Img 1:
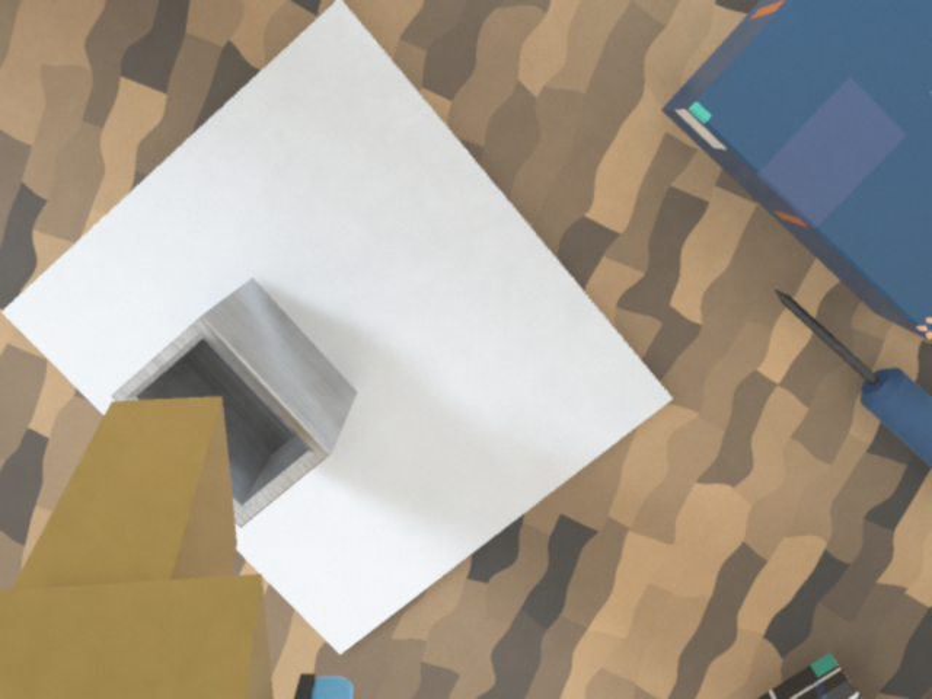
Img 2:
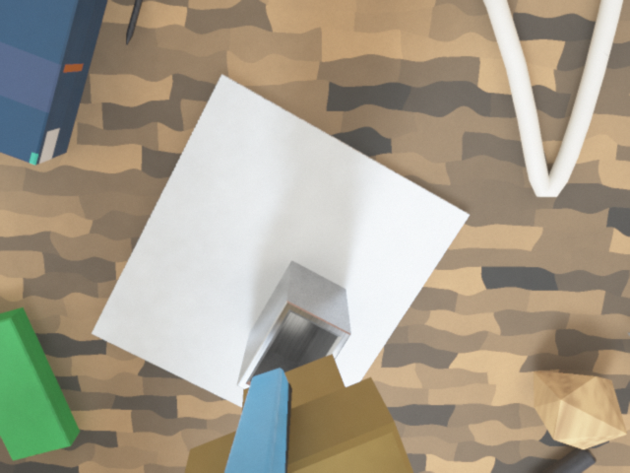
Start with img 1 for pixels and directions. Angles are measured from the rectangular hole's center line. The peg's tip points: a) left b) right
a
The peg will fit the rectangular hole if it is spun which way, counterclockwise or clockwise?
counterclockwise
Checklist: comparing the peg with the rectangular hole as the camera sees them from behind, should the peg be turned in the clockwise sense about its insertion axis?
No
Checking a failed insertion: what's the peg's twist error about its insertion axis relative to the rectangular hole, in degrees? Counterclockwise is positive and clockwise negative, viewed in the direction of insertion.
-40.4°
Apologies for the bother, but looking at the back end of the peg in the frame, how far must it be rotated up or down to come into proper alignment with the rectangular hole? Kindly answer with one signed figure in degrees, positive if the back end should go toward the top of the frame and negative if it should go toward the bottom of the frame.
+8.6°
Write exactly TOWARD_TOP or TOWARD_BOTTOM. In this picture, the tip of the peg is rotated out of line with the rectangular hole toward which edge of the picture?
TOWARD_TOP
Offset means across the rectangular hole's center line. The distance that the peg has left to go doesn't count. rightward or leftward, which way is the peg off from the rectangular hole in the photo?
leftward
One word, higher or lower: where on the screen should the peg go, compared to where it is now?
higher
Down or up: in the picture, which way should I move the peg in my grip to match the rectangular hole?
up
